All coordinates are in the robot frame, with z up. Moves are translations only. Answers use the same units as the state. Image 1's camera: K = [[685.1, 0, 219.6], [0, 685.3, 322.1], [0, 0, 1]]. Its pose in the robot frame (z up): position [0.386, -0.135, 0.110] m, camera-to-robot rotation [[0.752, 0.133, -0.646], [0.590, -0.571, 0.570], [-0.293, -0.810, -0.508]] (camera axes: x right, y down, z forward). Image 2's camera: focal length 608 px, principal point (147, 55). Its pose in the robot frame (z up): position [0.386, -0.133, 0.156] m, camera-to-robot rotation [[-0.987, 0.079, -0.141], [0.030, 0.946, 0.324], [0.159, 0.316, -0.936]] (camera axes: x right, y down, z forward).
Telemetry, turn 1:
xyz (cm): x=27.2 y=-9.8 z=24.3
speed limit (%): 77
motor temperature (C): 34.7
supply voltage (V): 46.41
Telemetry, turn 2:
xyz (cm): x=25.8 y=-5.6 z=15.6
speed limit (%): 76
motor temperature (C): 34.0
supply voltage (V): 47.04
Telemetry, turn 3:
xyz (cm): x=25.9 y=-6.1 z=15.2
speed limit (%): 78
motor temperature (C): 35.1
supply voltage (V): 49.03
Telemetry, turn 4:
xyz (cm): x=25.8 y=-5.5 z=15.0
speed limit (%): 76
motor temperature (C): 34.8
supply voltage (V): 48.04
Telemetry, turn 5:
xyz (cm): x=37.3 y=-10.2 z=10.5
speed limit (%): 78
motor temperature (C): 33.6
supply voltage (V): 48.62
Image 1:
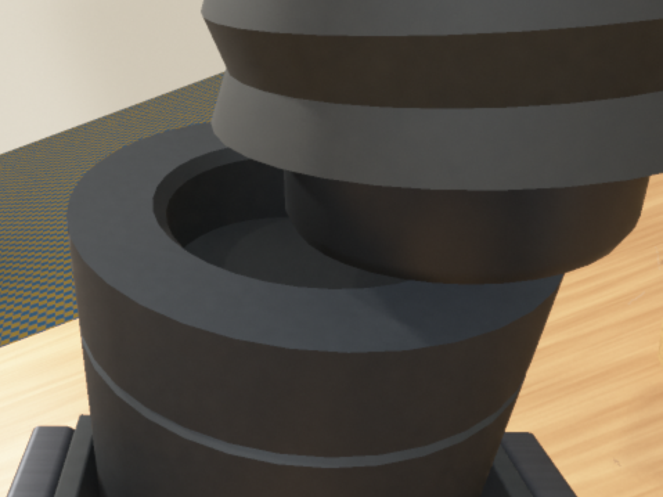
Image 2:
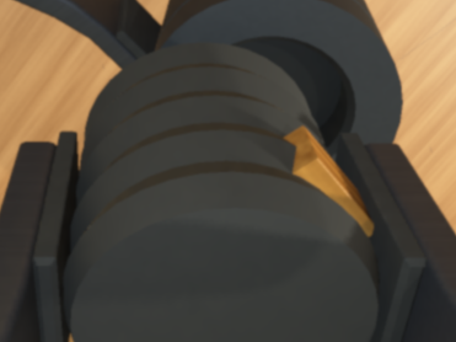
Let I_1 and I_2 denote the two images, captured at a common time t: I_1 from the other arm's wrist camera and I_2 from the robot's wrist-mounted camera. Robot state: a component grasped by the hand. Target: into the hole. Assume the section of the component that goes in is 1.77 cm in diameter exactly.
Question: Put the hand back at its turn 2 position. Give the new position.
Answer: x=25.8 y=-5.6 z=15.6
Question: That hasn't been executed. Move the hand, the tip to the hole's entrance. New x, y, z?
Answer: x=36.4 y=-10.2 z=10.5
